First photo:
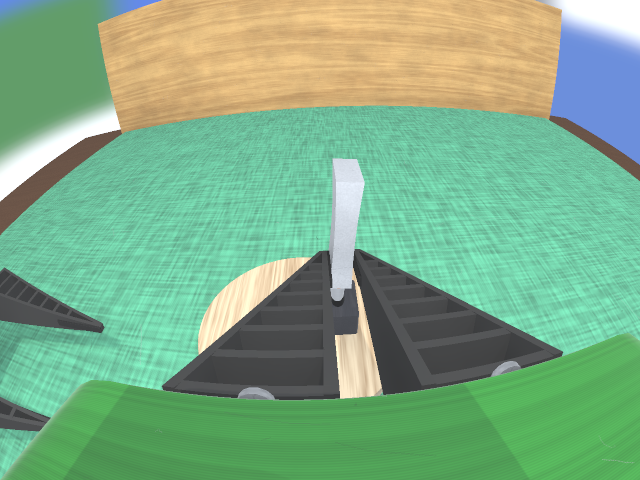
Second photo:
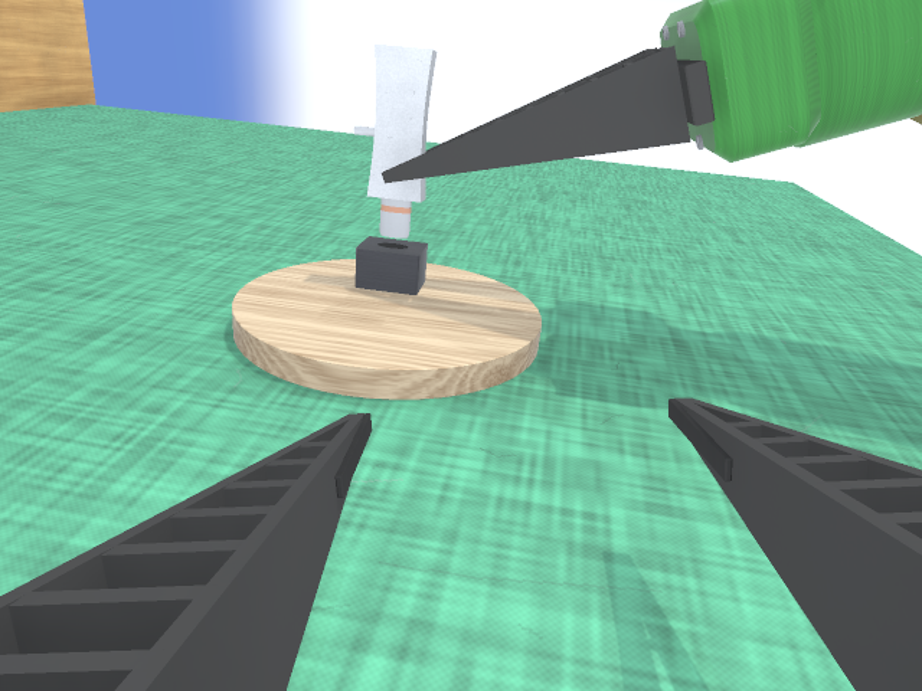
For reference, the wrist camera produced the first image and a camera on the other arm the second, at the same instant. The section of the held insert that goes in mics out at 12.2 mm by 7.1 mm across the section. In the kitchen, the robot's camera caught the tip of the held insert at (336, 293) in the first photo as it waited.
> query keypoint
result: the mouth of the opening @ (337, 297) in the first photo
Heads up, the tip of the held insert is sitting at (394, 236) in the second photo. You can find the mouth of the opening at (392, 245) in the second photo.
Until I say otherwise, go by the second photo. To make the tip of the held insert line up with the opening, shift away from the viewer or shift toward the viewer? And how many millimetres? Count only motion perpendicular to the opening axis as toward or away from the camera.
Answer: 0 mm
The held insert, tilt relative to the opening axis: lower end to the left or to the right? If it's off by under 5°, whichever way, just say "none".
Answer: none
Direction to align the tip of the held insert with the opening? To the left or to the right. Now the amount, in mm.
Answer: 0 mm
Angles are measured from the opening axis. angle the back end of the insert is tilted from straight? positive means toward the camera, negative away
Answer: -4°
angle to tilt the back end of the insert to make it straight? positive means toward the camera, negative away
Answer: +4°
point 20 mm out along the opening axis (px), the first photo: (337, 270)
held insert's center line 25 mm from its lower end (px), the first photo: (340, 257)
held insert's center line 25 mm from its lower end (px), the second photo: (398, 172)
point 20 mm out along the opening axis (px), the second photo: (395, 196)
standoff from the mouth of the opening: 4 mm
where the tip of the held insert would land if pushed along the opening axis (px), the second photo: (393, 246)
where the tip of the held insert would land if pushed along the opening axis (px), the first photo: (336, 298)
